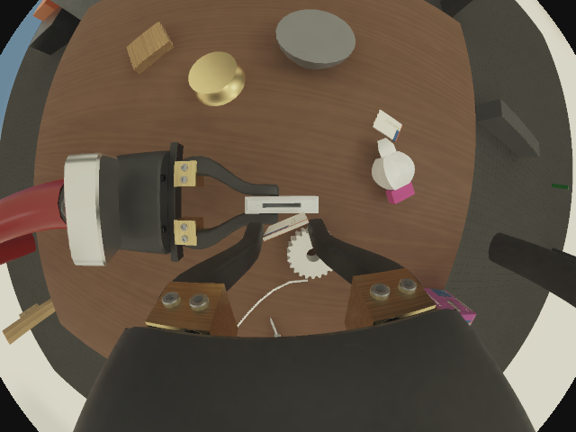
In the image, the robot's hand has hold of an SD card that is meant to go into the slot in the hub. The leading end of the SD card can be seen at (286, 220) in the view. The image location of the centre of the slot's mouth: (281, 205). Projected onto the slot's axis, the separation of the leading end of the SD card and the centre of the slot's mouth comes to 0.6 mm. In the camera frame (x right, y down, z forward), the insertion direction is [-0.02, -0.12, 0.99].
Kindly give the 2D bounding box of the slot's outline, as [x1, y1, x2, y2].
[262, 203, 300, 207]
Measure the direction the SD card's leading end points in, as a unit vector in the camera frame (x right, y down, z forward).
[0.02, -0.13, 0.99]
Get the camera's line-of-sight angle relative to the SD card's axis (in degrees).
9
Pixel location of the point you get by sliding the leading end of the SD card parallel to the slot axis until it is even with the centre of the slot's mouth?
(286, 220)
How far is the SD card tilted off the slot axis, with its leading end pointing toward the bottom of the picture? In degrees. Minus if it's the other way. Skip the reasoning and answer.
0
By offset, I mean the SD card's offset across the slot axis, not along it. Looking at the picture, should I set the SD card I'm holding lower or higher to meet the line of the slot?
higher
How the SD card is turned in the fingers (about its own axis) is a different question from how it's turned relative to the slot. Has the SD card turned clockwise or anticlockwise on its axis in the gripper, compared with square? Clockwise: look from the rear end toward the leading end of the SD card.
anticlockwise
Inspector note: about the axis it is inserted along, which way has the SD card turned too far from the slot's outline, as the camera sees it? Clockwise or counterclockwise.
counterclockwise
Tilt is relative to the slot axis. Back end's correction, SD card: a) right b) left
a
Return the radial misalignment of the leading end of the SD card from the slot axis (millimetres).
10
